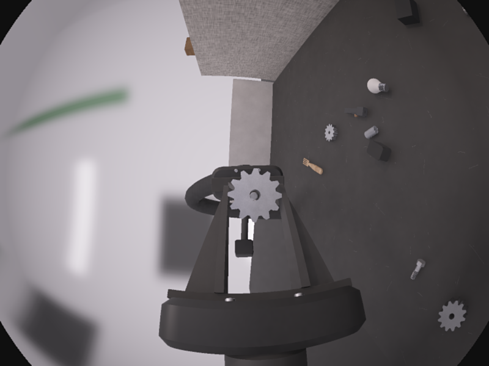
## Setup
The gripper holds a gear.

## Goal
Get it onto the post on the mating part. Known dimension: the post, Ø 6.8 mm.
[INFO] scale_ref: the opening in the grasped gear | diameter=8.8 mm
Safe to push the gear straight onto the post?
Yes. It's lined up and straight, so push it straight on.
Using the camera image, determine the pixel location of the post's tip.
[254, 196]
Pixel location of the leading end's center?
[254, 195]
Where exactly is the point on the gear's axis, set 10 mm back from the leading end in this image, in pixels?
[254, 195]
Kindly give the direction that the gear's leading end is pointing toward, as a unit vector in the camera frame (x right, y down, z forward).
[0.00, 0.14, 0.99]
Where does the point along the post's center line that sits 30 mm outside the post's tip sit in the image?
[257, 194]
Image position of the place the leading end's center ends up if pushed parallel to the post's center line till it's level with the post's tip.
[254, 196]
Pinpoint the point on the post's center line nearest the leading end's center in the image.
[254, 195]
